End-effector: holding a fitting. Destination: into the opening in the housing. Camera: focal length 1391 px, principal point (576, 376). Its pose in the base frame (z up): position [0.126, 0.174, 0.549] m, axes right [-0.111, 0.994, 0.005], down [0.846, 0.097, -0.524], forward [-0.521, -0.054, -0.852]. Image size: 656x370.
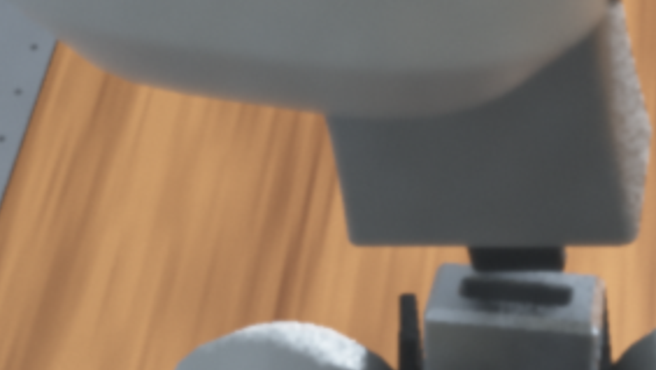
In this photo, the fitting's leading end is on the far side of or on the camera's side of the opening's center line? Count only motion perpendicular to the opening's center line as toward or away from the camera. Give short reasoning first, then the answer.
Tip at (520, 265), opening at (515, 291)
Gap along the axis ≈ 0.5 mm
Pushed straight in, it lands at (519, 274)
Its miss has a component of 16.7 px away from the camera
Scale that way ≈ 12.49 px/mm
Offset = 16.7 / 12.49 = 1.3 mm
Final answer: Far side
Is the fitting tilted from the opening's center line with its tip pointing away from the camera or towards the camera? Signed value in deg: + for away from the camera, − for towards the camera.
12
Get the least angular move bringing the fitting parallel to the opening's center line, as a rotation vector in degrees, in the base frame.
[-8, -13, -3]
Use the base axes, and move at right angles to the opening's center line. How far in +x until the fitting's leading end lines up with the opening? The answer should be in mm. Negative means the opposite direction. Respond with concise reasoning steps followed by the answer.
Move right ≈ -0.2 mm, along [-0.12, 0.99, -0.04]
Move away from the camera ≈ -1.3 mm, along [-0.93, -0.12, -0.34]
x: -0.2 × -0.12 + -1.3 × -0.93 = 1.2 mm
Final answer: 1.2
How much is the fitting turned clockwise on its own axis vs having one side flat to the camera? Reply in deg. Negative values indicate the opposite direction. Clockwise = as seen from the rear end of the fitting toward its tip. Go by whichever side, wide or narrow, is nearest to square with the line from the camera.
17
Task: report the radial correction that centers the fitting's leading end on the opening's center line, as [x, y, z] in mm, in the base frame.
[1.3, 0.0, 0.5]
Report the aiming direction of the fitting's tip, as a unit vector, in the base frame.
[0.13, 0.14, -0.98]
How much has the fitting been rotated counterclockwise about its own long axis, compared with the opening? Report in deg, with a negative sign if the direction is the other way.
-2
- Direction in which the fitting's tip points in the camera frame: [0.12, 0.64, 0.76]
